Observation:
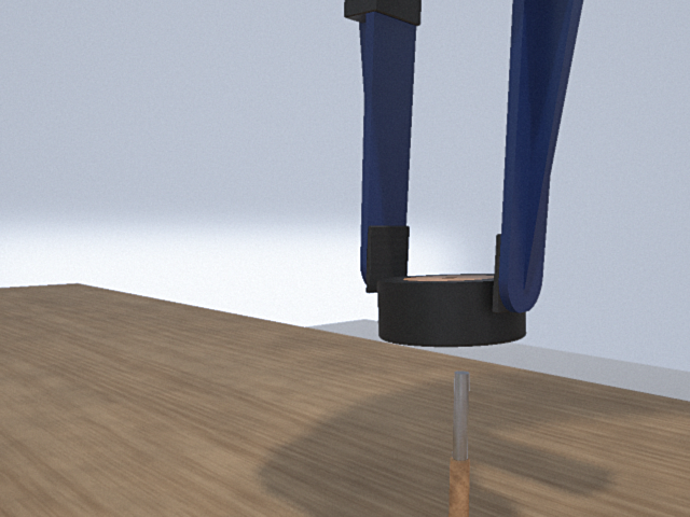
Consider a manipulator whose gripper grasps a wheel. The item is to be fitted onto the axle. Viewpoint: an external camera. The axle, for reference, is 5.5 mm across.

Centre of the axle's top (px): [461, 372]
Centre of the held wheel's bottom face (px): [451, 335]
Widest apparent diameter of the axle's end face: 15 px
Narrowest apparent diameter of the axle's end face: 3 px
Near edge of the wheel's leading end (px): [450, 347]
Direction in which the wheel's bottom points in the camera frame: [0.03, 1.00, 0.03]
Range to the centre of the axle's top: 25.4 cm
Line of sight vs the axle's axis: 77°
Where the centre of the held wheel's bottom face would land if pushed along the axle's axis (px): [450, 367]
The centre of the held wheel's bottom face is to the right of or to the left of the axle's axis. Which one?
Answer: Left
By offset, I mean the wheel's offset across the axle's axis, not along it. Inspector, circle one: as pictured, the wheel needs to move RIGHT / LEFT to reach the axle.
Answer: Right
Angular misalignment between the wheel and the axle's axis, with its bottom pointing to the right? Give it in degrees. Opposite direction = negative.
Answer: 3
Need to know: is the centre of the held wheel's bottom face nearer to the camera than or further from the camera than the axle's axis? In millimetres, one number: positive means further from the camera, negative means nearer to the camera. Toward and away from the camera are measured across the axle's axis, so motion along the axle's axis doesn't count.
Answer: 7.6
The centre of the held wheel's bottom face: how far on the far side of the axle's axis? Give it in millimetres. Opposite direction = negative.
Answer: 7.6
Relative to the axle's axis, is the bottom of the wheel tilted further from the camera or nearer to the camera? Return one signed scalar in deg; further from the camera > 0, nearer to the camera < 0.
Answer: -2
